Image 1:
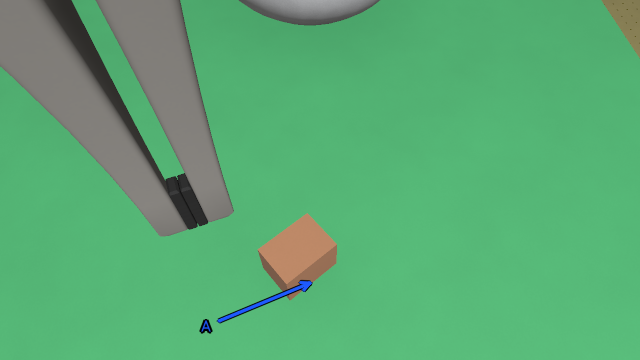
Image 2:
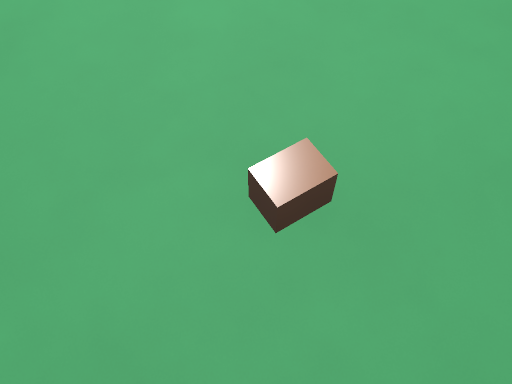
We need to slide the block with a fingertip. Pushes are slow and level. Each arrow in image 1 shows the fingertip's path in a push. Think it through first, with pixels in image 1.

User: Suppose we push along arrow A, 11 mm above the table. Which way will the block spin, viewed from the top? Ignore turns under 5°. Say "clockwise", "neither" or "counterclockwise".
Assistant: Center of mass: [298, 256]
Path: [219, 320] to [309, 283]
Looking along the push, its line passes 14 mm right of the center of mass.
Pushing on the right turns it counterclockwise.
Answer: counterclockwise
